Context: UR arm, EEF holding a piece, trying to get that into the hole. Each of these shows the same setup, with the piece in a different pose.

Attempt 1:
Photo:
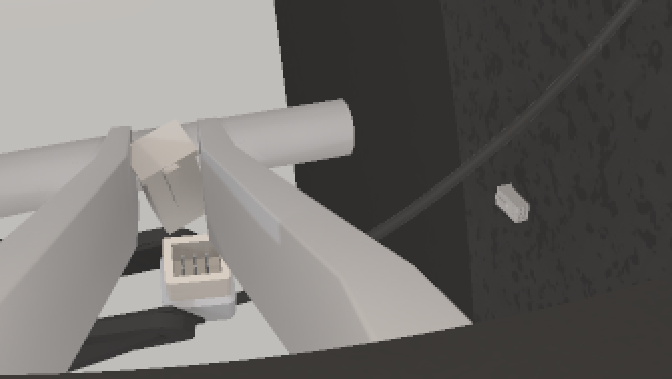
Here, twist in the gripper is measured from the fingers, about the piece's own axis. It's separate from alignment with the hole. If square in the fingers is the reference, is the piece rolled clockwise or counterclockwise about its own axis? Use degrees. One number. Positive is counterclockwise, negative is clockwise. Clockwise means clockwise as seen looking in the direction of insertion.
24
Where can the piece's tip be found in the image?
[181, 208]
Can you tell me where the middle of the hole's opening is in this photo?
[195, 257]

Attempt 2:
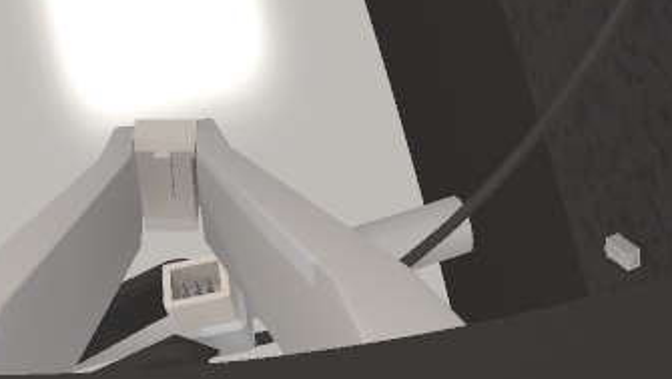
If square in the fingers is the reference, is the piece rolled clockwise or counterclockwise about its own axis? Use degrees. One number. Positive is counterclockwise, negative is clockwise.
-8
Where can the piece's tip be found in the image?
[172, 217]
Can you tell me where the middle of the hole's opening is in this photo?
[195, 280]

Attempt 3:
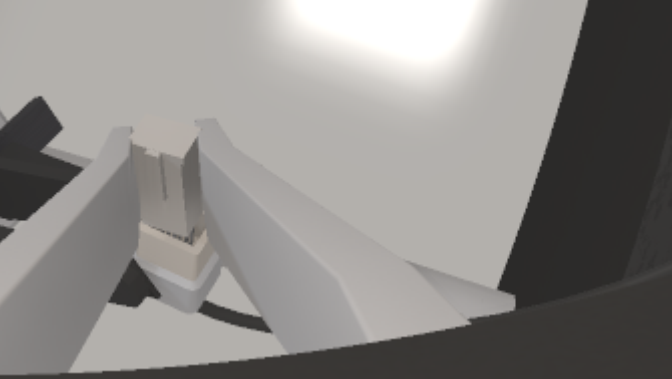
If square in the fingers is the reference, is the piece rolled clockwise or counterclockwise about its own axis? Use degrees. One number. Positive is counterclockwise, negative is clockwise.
-29
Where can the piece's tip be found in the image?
[172, 217]
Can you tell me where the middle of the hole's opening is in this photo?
[180, 221]

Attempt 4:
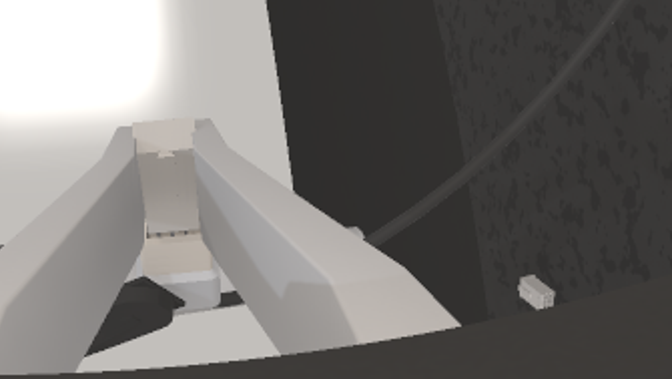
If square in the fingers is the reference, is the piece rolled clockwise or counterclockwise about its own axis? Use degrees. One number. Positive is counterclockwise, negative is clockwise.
0
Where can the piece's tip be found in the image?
[172, 217]
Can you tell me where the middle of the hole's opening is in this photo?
[173, 220]
